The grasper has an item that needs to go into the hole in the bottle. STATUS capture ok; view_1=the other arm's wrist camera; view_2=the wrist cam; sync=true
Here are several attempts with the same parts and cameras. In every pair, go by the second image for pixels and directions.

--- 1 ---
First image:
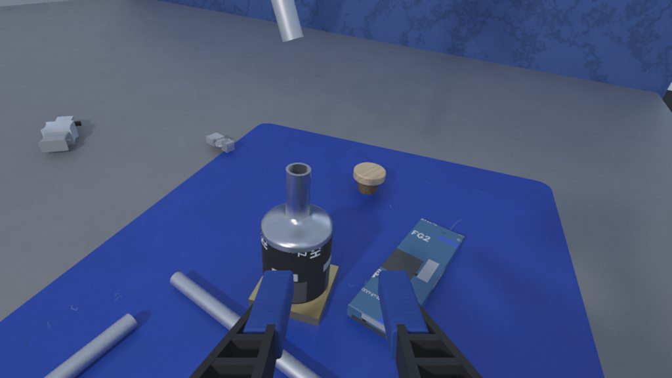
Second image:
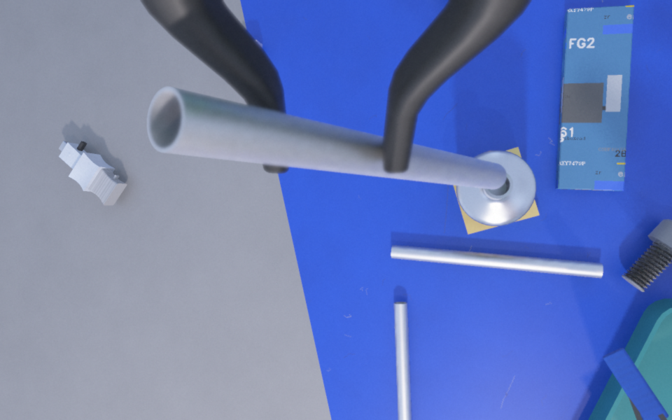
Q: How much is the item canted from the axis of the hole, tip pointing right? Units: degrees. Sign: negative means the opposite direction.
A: 22
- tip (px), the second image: (493, 176)
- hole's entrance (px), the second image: (498, 184)
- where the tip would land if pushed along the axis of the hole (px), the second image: (489, 184)
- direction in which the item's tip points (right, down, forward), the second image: [0.62, 0.01, 0.79]

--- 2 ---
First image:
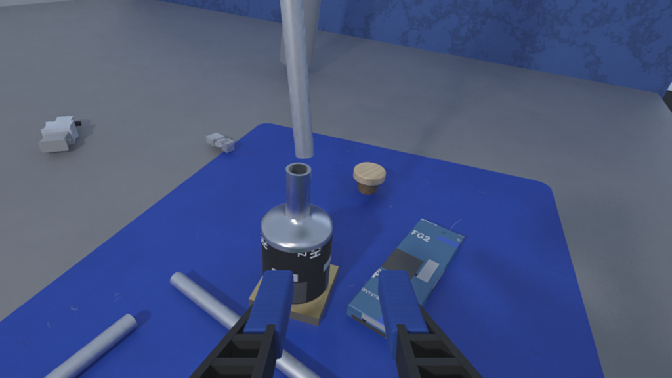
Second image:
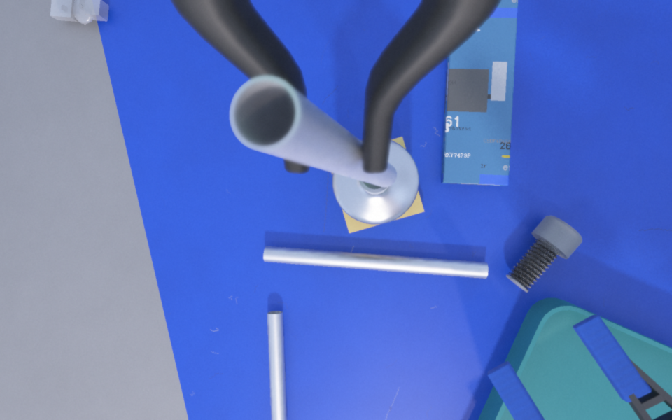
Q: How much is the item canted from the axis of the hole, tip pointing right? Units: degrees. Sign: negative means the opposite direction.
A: 7
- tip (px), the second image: (384, 175)
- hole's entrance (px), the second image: (374, 176)
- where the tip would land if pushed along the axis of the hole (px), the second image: (384, 176)
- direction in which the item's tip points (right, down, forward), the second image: [0.21, -0.01, 0.98]
